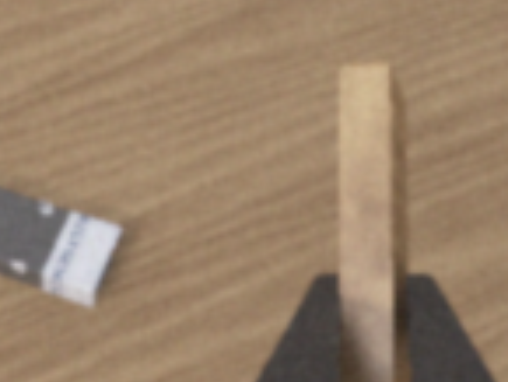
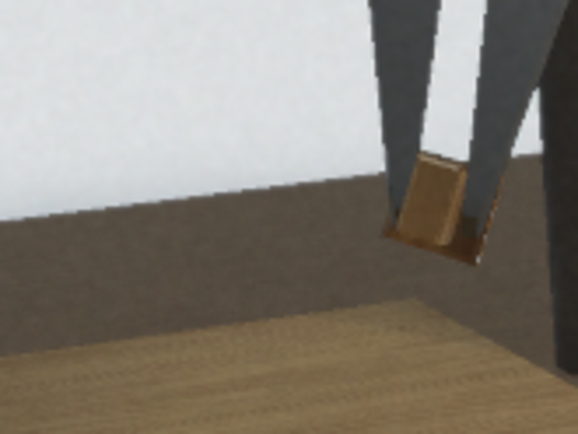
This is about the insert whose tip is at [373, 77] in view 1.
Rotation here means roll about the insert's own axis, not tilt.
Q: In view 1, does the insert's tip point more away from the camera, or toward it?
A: Away
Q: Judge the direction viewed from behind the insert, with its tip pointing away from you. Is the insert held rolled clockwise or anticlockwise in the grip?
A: Anticlockwise
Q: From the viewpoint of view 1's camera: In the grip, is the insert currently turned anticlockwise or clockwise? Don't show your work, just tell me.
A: Anticlockwise
